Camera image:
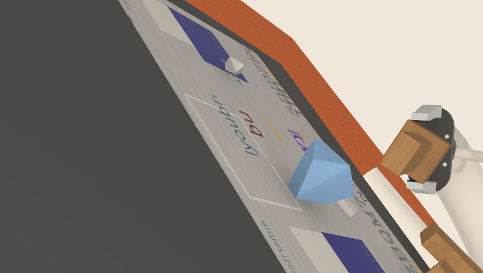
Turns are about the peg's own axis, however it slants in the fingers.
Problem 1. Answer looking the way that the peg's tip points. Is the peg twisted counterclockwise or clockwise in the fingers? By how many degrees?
Counterclockwise, 30°
